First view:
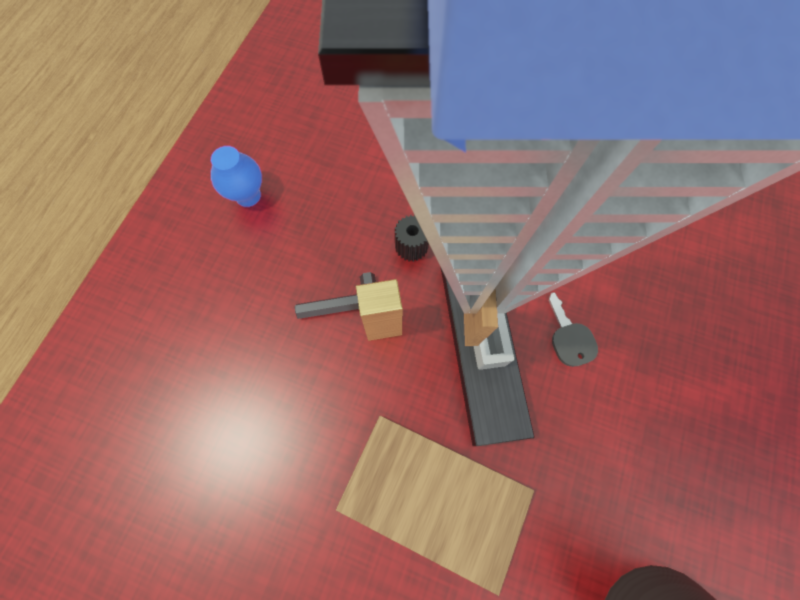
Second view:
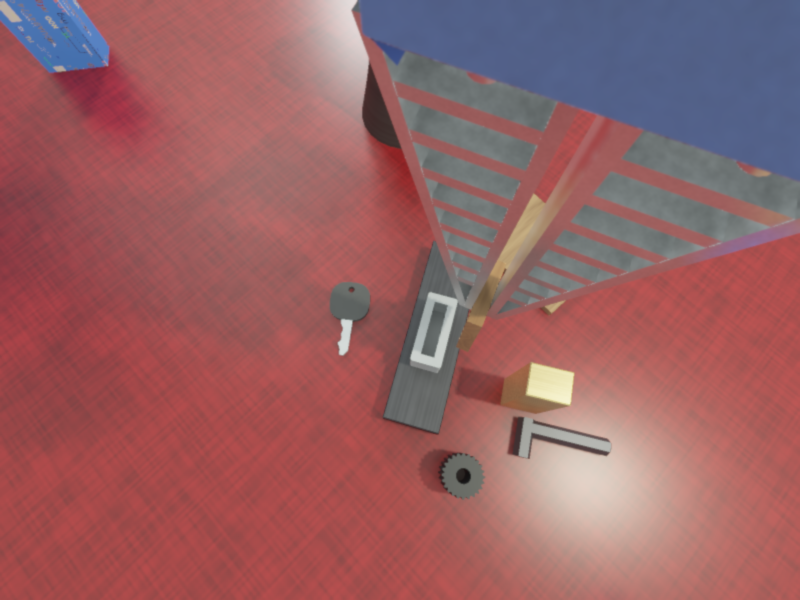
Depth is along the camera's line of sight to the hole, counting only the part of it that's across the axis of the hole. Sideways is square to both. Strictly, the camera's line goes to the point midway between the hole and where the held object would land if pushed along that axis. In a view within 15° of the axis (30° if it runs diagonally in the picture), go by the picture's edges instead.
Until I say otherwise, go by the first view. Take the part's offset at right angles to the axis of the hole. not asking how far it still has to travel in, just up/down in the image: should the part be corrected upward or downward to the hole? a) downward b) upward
b
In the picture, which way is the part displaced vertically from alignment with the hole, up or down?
Down
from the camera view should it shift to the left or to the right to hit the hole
to the right
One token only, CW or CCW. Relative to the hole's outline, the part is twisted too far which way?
CW
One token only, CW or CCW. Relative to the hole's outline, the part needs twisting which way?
CCW
